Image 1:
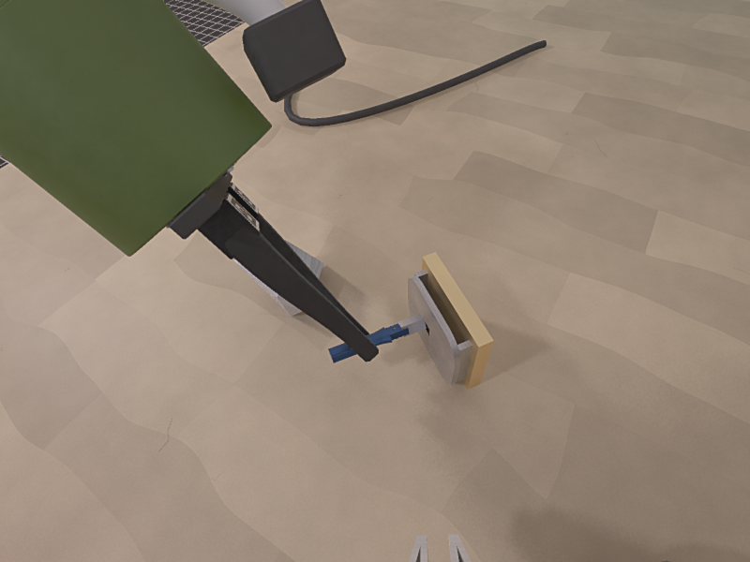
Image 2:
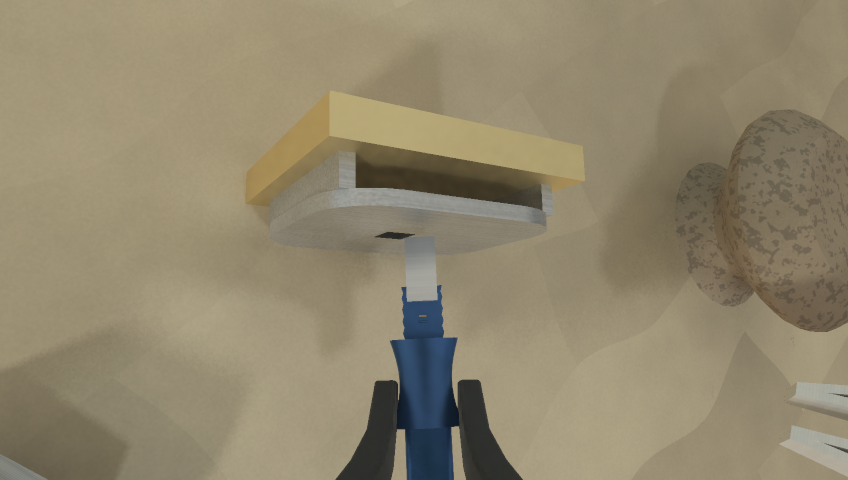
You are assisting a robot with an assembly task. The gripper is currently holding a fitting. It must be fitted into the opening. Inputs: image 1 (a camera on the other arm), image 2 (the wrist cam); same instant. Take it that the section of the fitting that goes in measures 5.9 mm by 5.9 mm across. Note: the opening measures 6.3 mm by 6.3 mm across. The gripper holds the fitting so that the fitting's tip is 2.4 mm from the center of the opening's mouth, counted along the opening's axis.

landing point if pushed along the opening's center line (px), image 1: (427, 319)
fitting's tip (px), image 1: (423, 321)
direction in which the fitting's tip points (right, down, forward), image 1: [0.92, -0.32, 0.22]
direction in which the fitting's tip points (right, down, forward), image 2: [-0.05, -0.97, 0.22]
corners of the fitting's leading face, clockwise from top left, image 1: (419, 313), (424, 318), (426, 328), (421, 323)
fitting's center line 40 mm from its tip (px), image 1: (348, 349)
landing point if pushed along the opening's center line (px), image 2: (419, 228)
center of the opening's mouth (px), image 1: (426, 327)
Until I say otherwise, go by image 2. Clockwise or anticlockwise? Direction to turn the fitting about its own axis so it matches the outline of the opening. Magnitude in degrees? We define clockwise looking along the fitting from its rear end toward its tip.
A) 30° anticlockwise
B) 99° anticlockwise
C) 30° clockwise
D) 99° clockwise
C
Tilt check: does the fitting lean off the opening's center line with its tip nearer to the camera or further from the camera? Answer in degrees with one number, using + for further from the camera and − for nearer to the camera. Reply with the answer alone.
+2
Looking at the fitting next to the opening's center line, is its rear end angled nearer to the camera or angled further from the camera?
nearer
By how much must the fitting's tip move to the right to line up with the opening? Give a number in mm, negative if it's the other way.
-5.1
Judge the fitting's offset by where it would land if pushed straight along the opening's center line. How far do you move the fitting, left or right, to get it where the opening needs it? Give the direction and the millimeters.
5.1 mm left
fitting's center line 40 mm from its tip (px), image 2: (429, 450)
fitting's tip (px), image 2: (419, 240)
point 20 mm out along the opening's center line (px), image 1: (391, 341)
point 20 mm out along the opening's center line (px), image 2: (395, 330)
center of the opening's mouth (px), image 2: (394, 235)
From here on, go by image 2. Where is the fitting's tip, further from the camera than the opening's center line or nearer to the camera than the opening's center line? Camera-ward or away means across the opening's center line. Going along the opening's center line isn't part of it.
nearer
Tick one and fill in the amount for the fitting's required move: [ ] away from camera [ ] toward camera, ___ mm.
Away from camera, 7.9 mm
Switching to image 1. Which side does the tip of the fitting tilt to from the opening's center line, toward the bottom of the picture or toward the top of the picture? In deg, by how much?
down, 1°
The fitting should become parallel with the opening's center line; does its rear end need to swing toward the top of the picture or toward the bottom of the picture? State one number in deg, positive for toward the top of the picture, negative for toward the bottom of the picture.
-1
